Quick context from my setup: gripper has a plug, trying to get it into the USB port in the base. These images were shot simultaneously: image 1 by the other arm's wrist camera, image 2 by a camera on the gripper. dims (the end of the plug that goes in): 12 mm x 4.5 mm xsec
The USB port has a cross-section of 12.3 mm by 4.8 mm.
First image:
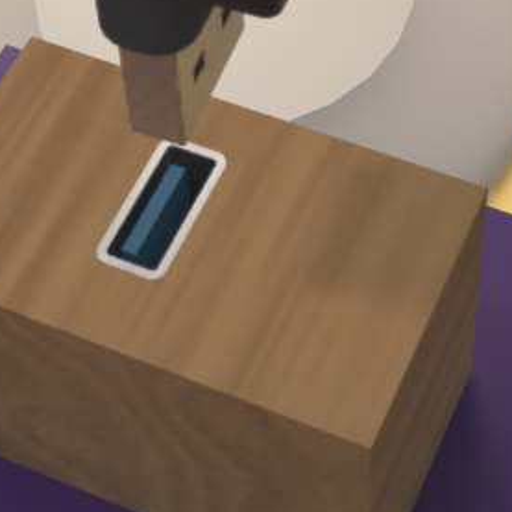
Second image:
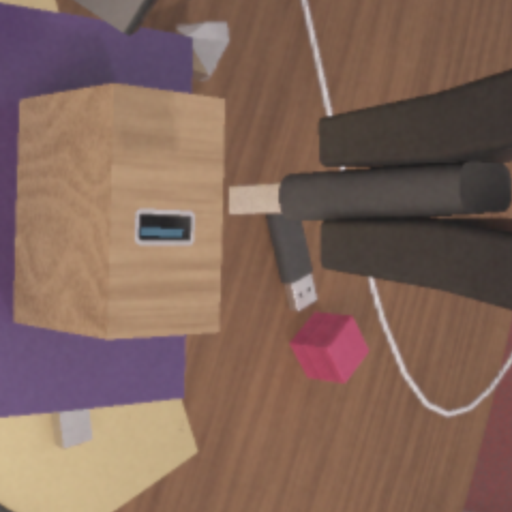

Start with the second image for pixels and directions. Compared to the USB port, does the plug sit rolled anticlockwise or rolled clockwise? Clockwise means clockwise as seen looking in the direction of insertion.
anticlockwise

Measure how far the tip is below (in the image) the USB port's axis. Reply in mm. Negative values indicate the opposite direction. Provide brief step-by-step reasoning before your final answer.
Tip at (253, 200), USB port at (165, 227)
Gap along the axis ≈ 21.1 mm
Pushed straight in, it lands at (171, 200)
Its miss has a component of 26.7 px toward the top of the picture
Scale that way ≈ 5.56 px/mm
Offset = 26.7 / 5.56 = 4.8 mm
=> -4.8

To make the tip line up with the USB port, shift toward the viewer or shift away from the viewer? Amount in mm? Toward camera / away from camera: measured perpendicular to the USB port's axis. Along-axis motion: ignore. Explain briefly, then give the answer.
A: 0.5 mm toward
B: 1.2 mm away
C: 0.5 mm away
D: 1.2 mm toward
The second image: tip at (253, 200), USB port at (165, 227)
The first image: tip at (188, 78), USB port at (162, 206)
Let g be the gap along the axis, d the offset away from the second image's camera, and s the offset downward in the second image
s ≈ -4.8 mm
In the second image it looks 14.4 mm out along the axis: 0.64 g + 0.77 d + 0.02 s = 14.4
In the first image it looks 9.1 mm out along the axis: 0.57 g - 0.69 d + 0.44 s = 9.1
Solving: g = 21.2 mm, d = 1.2 mm
=> D

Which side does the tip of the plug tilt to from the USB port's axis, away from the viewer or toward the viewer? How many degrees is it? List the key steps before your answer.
If it were straight, the plug would be seen about 45° from end-on
It's seen about 46° from end-on
Its back end leans 46 - 45 = 1° away from the viewer, so its tip points toward the viewer
=> 1 degree toward
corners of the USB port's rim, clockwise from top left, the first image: (169, 143), (218, 161), (155, 272), (104, 253)
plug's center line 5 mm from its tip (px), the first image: (184, 37)
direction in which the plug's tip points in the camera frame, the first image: [0.02, 0.60, 0.80]
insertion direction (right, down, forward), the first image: [0.04, 0.62, 0.78]
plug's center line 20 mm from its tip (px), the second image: (349, 194)
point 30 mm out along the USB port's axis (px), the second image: (288, 230)
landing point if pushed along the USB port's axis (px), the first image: (208, 235)

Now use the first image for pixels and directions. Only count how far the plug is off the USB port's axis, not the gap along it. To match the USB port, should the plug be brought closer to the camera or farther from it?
Farther

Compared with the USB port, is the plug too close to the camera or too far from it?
Too close
